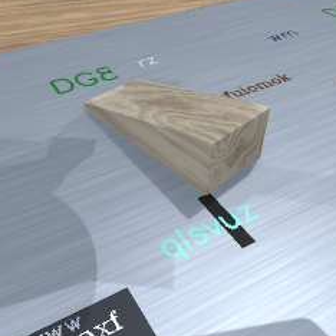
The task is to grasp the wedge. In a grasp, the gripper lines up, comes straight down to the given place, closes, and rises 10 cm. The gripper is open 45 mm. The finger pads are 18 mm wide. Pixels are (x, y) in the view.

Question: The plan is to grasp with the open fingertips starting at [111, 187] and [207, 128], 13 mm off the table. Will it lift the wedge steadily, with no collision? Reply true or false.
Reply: false
